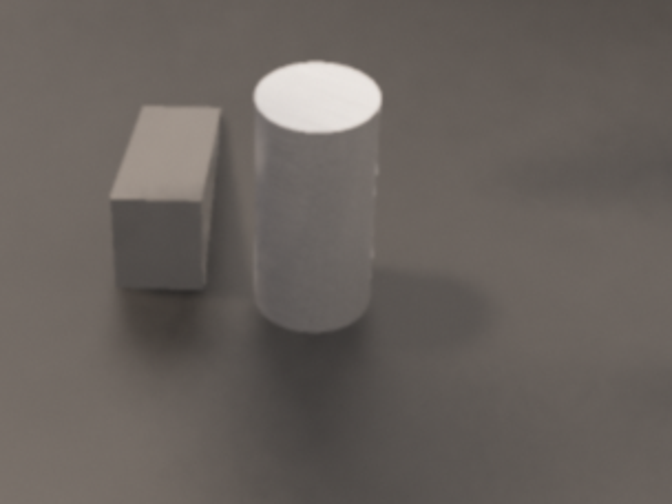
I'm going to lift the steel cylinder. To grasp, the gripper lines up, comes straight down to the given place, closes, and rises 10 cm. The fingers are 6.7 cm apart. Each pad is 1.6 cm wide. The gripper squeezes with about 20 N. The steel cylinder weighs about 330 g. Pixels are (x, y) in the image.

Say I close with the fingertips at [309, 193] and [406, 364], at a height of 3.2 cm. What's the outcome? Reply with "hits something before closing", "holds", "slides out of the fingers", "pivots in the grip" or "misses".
hits something before closing
